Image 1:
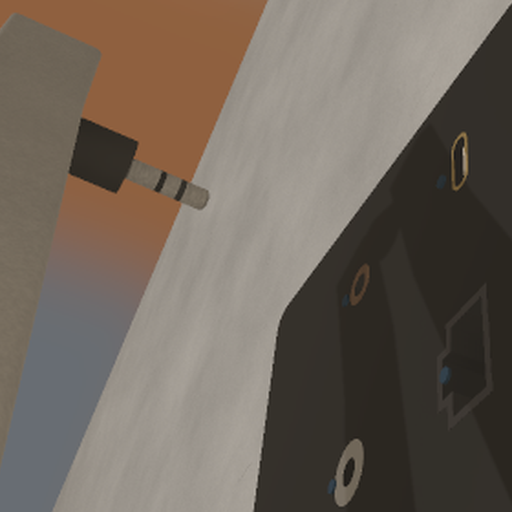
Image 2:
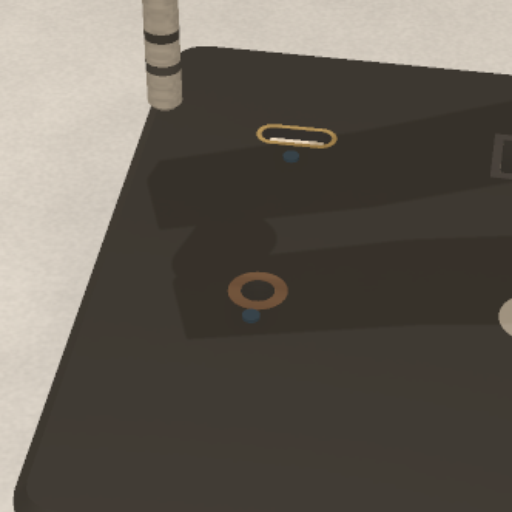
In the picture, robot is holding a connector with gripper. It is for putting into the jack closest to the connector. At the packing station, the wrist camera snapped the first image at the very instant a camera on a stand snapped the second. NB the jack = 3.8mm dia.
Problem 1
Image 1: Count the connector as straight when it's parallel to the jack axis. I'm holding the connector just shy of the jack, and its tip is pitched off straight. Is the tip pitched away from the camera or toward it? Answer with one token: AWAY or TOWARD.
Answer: AWAY

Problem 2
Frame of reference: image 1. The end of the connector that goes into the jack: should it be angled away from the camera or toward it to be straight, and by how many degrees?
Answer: Toward the camera, 1.6°

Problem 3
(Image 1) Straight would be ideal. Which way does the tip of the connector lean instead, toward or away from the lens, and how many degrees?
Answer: Away from the lens, 1.6°

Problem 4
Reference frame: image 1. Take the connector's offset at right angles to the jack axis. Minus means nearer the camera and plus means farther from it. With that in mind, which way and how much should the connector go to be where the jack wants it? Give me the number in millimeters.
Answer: -8.7 mm

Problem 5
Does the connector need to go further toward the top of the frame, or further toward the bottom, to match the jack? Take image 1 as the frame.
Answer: Further toward the bottom

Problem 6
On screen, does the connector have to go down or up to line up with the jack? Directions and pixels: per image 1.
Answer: Down

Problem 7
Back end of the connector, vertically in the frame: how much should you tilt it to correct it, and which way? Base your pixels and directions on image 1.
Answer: 2.4°, down
